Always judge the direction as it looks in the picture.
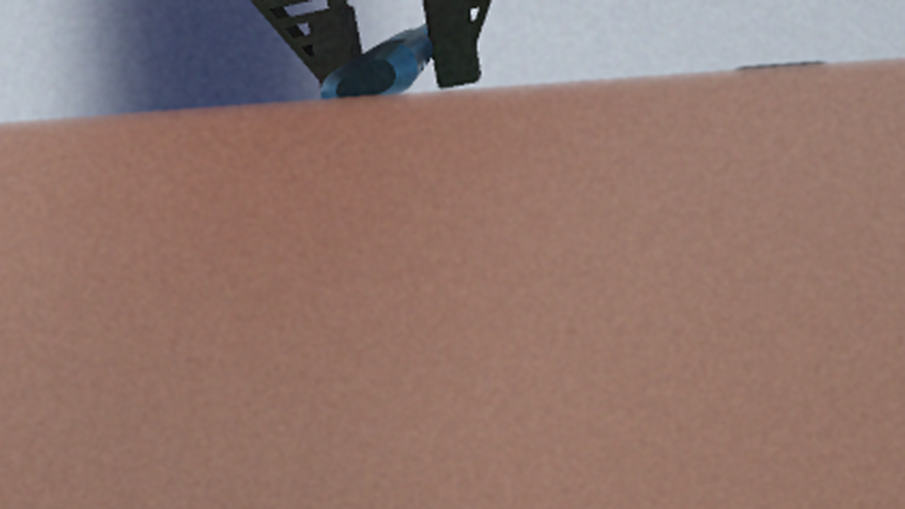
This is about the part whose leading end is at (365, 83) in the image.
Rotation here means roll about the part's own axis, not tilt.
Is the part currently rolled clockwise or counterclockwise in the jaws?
Counterclockwise
